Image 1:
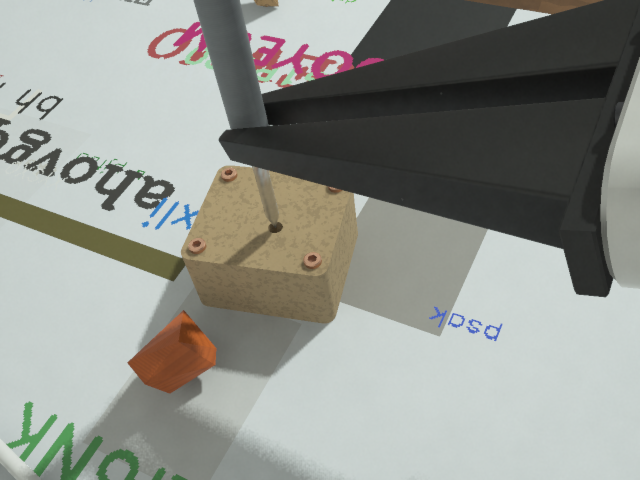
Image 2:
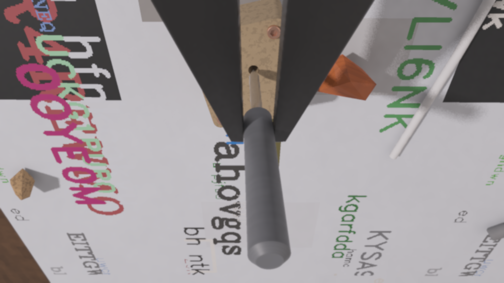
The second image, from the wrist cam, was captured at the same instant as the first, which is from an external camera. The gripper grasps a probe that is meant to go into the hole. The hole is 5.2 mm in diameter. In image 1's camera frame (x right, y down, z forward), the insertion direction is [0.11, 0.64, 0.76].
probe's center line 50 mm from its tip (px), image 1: [247, 119]
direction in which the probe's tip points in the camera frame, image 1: [0.11, 0.60, 0.79]
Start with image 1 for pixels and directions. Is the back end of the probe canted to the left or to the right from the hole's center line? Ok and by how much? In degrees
0°
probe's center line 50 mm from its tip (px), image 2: [258, 133]
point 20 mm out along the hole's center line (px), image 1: [265, 187]
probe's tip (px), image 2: [253, 70]
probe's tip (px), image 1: [275, 226]
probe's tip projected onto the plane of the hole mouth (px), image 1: [275, 227]
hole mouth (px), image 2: [253, 70]
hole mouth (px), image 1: [275, 227]
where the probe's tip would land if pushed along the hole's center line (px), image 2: [253, 70]
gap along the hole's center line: 0 mm
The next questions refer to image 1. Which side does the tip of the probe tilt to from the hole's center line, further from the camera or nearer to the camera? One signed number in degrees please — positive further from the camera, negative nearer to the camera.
+2
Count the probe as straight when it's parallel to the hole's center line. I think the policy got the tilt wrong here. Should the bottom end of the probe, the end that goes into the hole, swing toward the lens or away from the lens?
toward
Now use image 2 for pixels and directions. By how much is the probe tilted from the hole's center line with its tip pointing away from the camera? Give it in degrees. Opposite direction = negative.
+1
